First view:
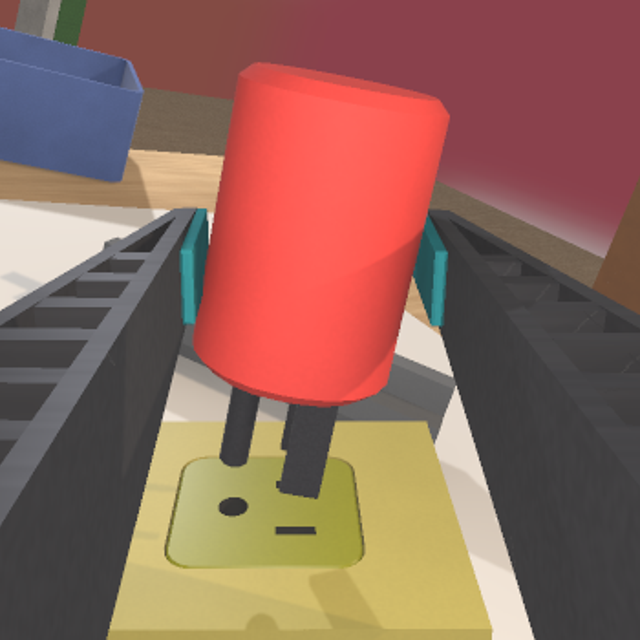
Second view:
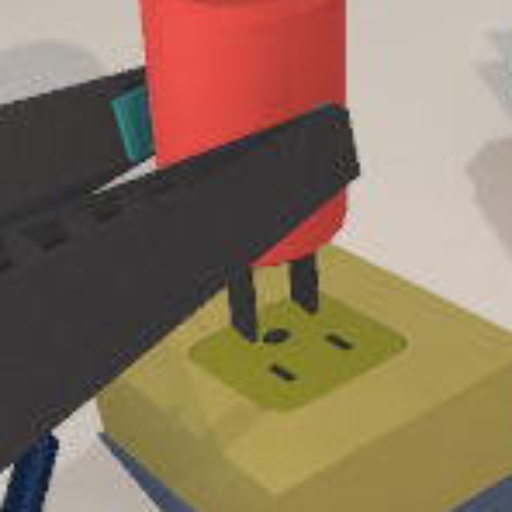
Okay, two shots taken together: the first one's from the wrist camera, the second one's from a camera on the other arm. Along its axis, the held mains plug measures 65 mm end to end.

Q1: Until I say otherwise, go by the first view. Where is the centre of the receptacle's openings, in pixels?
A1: (266, 506)
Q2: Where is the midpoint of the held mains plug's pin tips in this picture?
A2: (267, 466)
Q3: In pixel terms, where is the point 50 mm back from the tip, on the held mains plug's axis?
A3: (327, 177)
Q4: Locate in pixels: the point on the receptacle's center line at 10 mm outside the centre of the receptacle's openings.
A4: (266, 457)
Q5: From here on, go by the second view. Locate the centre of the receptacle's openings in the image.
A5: (294, 347)
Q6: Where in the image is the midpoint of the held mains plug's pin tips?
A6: (258, 306)
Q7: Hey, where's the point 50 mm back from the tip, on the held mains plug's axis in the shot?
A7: (244, 53)
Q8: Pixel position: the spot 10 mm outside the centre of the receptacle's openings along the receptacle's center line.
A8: (284, 301)
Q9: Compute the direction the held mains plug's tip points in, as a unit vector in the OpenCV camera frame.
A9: [0.11, 0.77, 0.63]
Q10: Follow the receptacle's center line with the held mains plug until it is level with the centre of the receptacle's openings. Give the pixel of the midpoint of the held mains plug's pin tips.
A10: (270, 362)
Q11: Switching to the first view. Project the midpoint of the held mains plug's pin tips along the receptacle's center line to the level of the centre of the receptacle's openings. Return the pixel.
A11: (268, 528)
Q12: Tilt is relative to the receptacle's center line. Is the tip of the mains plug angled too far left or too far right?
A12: Too far left
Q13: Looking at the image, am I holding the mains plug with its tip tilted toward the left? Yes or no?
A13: Yes
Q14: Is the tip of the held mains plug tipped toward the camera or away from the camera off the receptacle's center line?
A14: Toward
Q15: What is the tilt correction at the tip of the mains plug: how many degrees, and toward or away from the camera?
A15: 2° away from the camera
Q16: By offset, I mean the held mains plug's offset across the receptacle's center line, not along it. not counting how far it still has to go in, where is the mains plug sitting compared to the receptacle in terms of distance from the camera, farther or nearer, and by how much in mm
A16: nearer, 6 mm
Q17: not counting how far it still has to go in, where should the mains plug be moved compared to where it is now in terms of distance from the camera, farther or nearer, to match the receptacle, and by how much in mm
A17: farther, 6 mm
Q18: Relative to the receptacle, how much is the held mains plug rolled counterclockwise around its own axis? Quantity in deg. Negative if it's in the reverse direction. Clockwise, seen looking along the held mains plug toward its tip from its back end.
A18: -1
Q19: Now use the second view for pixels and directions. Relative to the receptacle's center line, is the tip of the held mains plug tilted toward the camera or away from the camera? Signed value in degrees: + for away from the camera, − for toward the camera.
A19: 8
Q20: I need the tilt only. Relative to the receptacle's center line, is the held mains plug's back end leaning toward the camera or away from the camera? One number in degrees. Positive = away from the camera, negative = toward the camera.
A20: -8
